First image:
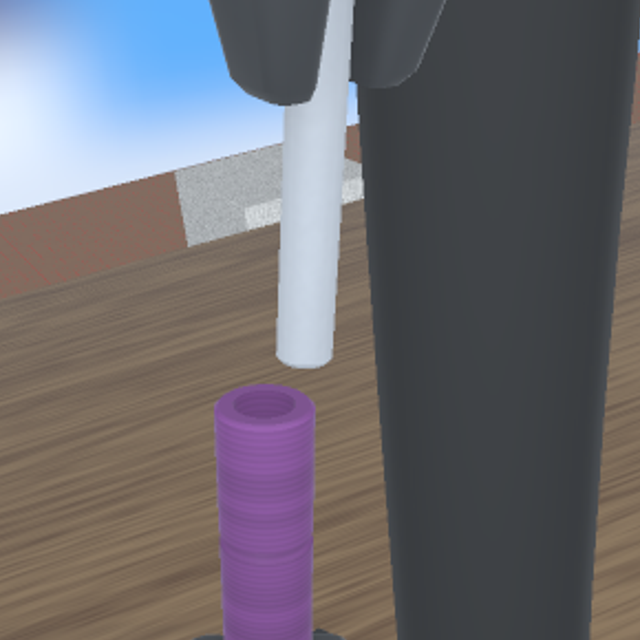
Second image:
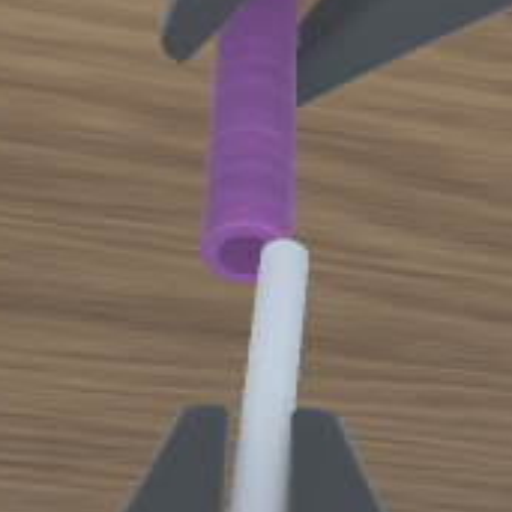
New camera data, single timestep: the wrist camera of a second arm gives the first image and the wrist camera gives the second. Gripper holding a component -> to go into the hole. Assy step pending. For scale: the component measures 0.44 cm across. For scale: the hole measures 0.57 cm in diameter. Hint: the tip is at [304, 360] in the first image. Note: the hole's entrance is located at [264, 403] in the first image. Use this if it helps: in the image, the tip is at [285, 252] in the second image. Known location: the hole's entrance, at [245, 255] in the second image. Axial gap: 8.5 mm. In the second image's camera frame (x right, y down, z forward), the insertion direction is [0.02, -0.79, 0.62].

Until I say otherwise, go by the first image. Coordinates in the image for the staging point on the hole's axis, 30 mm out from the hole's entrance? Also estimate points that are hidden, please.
[259, 32]

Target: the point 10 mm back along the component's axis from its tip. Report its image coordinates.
[310, 229]

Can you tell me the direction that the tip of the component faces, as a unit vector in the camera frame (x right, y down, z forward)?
[-0.04, 0.83, 0.55]

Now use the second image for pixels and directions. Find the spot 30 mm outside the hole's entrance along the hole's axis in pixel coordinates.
[233, 506]

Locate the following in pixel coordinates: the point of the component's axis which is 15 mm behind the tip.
[271, 381]

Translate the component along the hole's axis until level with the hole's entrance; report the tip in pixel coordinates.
[287, 187]

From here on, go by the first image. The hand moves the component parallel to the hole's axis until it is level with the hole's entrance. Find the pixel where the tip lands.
[303, 456]

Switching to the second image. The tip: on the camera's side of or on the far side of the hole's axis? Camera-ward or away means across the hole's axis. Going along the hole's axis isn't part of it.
Camera's side

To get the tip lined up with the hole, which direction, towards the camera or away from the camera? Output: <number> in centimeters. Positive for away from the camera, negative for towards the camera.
0.98

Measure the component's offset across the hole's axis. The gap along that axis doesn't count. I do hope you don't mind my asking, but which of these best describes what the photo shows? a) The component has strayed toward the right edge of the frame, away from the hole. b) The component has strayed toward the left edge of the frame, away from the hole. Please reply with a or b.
a

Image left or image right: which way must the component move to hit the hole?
Image left

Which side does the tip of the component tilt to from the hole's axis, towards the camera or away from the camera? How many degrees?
1° towards

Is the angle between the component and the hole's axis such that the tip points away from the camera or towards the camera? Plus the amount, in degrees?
1° towards

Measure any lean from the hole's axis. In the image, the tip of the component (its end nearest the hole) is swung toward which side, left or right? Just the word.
right

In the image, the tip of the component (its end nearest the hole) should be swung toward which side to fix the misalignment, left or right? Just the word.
left
